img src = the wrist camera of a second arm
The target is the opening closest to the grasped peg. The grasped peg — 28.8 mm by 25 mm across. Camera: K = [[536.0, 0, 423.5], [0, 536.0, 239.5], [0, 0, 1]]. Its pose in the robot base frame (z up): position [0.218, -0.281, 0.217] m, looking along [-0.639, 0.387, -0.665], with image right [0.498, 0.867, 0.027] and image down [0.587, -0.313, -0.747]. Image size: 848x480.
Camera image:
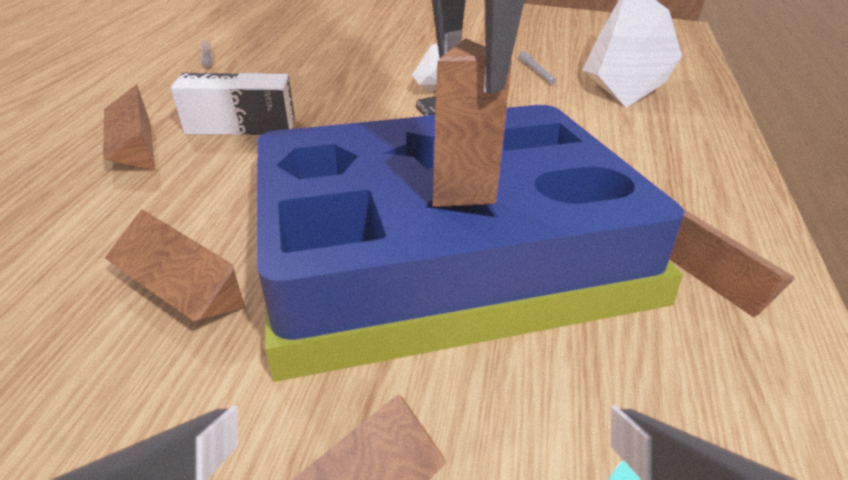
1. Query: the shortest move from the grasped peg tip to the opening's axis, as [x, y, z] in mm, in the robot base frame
[2.3, -0.6, 0.3]

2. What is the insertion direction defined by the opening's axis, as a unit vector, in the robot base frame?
[0.12, -0.03, -0.99]

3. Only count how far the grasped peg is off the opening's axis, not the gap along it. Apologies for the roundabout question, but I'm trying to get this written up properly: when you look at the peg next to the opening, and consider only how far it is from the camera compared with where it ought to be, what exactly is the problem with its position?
It's too far from the camera

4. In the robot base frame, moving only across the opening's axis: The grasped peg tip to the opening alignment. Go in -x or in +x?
+x

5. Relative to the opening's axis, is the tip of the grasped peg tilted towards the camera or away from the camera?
Away

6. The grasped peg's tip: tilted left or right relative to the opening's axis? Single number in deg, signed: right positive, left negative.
-1

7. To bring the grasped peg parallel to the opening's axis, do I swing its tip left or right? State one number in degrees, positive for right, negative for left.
1

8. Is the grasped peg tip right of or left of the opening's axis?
Left

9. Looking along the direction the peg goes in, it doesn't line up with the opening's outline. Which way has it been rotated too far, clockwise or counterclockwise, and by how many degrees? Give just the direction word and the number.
counterclockwise 21

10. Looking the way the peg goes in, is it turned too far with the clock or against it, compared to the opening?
Against it

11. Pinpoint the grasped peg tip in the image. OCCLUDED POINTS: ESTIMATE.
(461,196)

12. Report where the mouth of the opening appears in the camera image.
(463,200)

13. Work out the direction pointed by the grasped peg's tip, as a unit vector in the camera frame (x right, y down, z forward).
[-0.01, 0.79, 0.62]

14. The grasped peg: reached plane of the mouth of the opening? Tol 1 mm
Yes

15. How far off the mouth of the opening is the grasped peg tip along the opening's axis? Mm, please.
0.7 mm

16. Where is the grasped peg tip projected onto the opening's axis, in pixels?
(463,199)

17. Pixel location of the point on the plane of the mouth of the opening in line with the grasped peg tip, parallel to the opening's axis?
(461,197)
